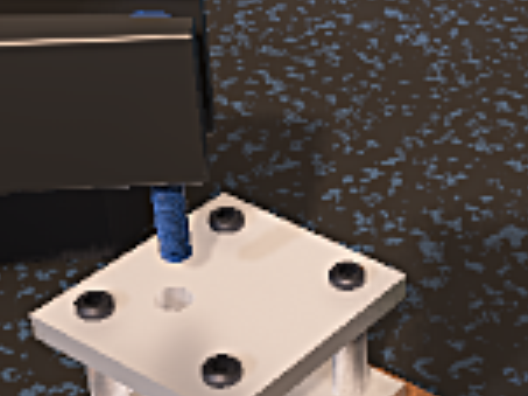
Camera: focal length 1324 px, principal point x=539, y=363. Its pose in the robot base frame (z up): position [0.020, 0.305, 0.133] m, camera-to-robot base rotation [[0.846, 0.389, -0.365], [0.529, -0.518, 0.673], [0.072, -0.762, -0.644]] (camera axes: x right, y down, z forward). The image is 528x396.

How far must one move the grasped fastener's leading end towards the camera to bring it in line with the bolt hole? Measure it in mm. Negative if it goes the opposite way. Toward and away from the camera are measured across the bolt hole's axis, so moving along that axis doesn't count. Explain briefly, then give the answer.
Bottom at x=176, y=254, bolt hole at x=173, y=298
Gap along the axis ≈ 6.3 mm
Pushed straight in, it lands at x=181, y=294
Its miss has a component of 3.3 px away from the camera
Scale that way ≈ 4.75 px/mm
Offset = 3.3 / 4.75 = 0.7 mm
So: 0.7
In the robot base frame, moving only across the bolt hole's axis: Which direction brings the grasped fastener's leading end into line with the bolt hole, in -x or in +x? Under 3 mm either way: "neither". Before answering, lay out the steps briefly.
Move right ≈ -1.0 mm, along [0.67, 0.74, 0.00]
Move away from the camera ≈ -0.7 mm, along [-0.74, 0.67, 0.00]
x: -1.0 × 0.67 + -0.7 × -0.74 = -0.2 mm
So: neither
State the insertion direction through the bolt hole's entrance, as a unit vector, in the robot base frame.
[0.00, 0.00, -1.00]
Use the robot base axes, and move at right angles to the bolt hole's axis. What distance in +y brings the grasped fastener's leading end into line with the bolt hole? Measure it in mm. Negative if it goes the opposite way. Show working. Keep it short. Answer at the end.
Move right ≈ -1.0 mm, along [0.67, 0.74, 0.00]
Move away from the camera ≈ -0.7 mm, along [-0.74, 0.67, 0.00]
y: -1.0 × 0.74 + -0.7 × 0.67 = -1.2 mm
So: -1.2
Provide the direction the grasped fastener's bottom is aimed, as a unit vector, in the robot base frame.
[0.00, 0.00, -1.00]
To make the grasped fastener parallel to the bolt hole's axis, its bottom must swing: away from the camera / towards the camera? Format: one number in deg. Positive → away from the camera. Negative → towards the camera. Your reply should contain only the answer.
0
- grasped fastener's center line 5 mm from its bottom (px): x=172, y=220
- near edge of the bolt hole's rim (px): x=175, y=310
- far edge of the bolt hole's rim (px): x=172, y=287
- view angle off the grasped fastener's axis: 55 deg
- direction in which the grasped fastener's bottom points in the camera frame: [-0.07, 0.76, 0.65]
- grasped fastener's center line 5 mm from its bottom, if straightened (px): x=172, y=220
